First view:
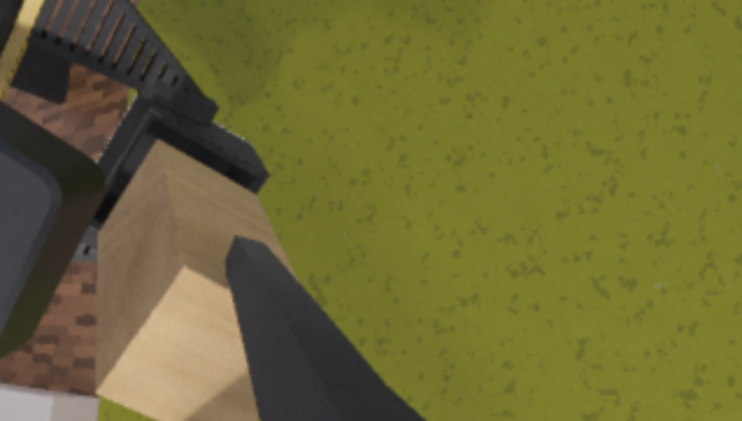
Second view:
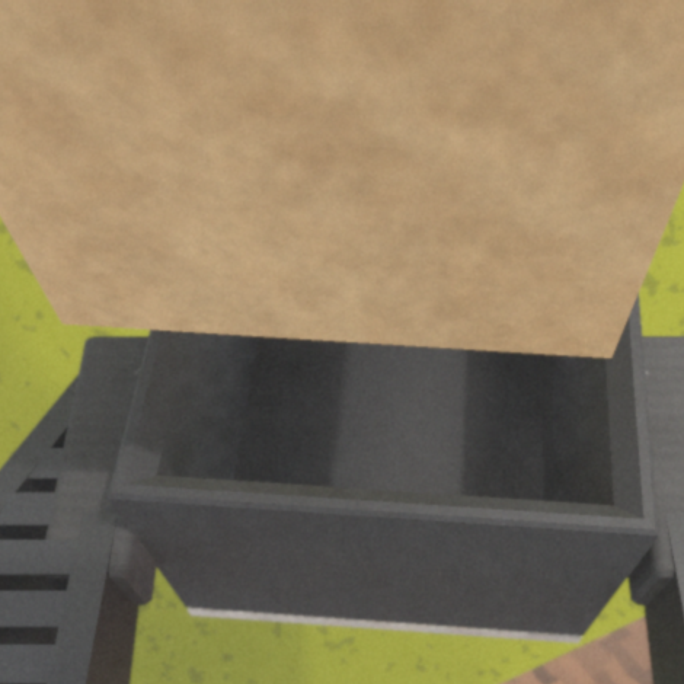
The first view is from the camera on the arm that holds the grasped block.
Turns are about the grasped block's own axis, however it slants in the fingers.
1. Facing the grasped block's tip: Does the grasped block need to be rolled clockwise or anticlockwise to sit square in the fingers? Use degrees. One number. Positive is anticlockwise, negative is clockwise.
-13.7
